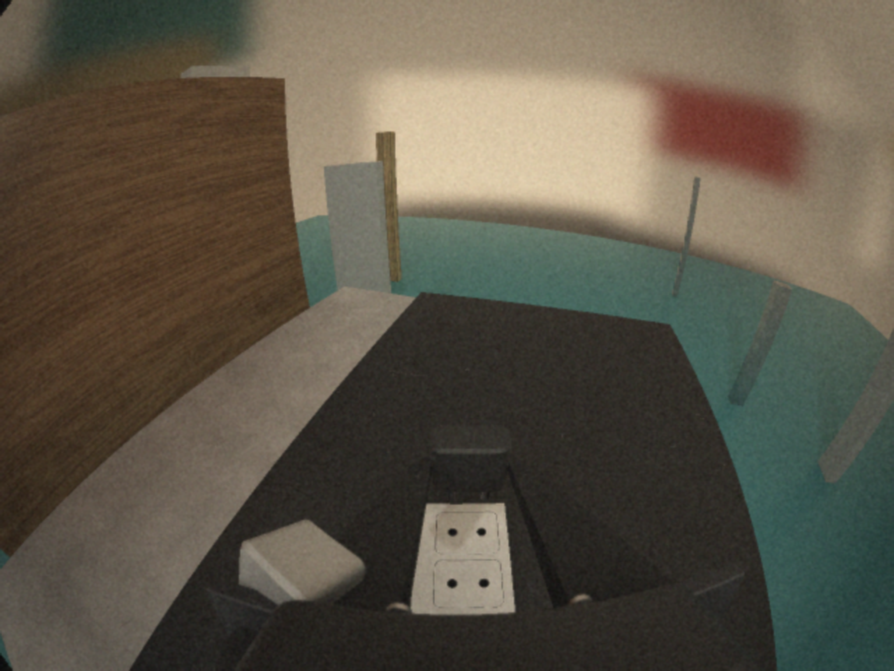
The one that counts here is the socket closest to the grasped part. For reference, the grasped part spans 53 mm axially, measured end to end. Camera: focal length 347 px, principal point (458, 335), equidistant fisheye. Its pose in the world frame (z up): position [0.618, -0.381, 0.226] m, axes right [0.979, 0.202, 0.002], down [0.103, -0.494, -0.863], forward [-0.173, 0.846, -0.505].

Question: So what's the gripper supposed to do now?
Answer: It's lined up and straight, so slide it straight in.

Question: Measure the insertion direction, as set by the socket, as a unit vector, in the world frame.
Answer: [0.00, 0.00, -1.00]

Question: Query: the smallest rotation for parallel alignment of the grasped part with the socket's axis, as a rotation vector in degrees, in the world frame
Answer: [0, 0, 0]

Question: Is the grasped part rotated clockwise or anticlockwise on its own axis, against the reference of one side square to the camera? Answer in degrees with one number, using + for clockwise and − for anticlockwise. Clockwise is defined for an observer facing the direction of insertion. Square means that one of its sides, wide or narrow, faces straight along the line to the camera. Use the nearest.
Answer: -3

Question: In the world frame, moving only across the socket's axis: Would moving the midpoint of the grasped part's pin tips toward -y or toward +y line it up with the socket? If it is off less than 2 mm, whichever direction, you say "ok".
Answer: ok
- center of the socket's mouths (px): (467, 532)
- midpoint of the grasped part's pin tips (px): (468, 498)
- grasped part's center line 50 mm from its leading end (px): (470, 440)
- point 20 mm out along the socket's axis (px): (467, 518)
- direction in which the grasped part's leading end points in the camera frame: [0.00, 0.87, 0.50]
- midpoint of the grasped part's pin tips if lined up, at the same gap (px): (468, 498)
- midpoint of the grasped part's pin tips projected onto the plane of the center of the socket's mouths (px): (466, 532)
